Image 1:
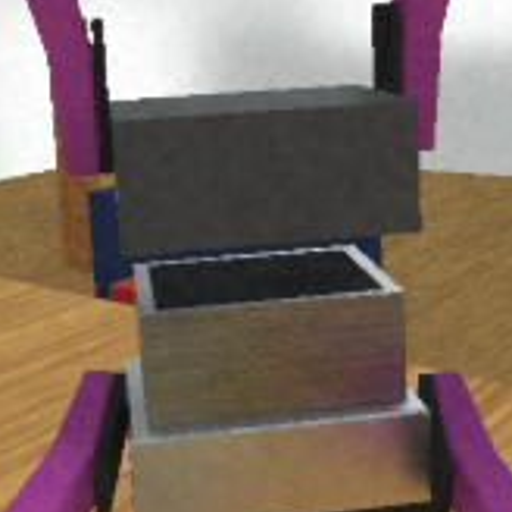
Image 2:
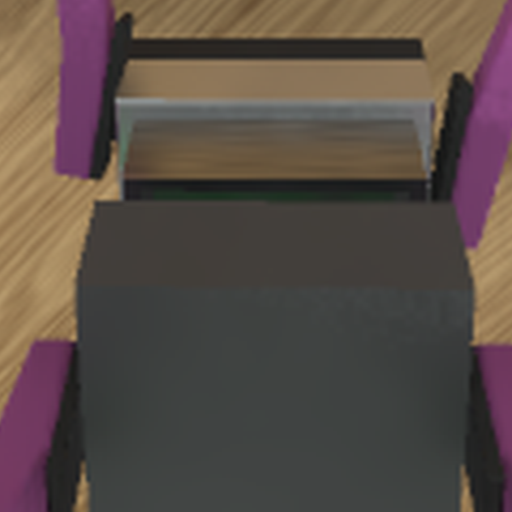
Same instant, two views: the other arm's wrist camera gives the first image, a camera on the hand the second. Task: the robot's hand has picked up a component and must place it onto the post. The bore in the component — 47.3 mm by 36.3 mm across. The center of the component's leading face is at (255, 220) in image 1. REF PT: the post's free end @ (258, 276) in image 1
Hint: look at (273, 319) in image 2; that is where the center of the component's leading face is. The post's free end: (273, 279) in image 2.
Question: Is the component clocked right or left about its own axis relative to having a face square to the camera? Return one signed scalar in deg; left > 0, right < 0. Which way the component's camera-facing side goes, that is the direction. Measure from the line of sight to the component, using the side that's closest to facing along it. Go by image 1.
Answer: -8
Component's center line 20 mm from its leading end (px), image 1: (250, 114)
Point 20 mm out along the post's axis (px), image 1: (253, 172)
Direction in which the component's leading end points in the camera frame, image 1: [0.05, 0.99, 0.16]
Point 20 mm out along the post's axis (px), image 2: (273, 355)
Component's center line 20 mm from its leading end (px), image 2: (273, 404)
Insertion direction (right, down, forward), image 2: [0.04, -0.38, 0.92]
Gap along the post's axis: 11.0 mm
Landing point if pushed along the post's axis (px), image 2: (273, 279)
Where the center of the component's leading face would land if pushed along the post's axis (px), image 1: (258, 276)
